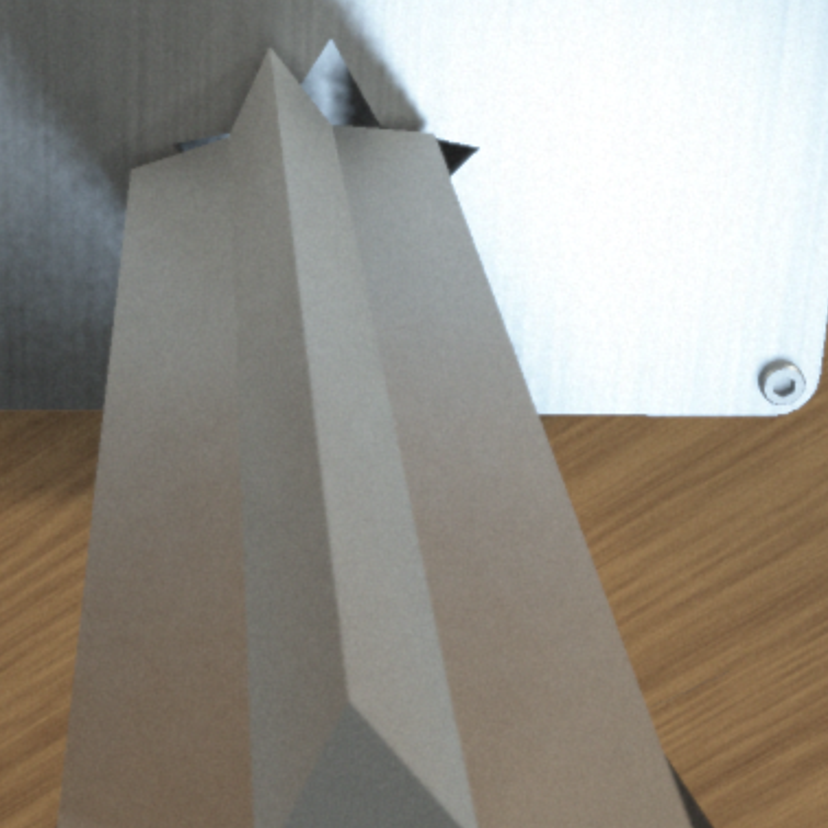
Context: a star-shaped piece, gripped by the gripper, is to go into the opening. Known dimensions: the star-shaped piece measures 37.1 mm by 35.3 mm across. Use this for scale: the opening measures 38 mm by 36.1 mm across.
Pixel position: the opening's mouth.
(325, 192)
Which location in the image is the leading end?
(288, 197)
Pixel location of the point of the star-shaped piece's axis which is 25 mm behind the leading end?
(298, 286)
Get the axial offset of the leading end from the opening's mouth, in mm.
1.6
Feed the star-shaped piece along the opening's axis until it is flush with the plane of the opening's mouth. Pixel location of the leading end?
(287, 192)
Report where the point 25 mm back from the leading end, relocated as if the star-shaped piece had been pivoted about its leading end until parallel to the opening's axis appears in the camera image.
(298, 286)
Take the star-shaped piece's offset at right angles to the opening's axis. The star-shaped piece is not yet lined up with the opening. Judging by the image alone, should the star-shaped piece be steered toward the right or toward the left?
Toward the right
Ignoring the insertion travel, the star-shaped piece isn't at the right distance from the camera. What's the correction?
Move it farther from the camera.
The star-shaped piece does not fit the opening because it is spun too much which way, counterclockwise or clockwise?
counterclockwise
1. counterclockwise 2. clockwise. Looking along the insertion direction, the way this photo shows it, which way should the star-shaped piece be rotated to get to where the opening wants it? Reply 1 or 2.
2
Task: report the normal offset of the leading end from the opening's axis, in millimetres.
4.7
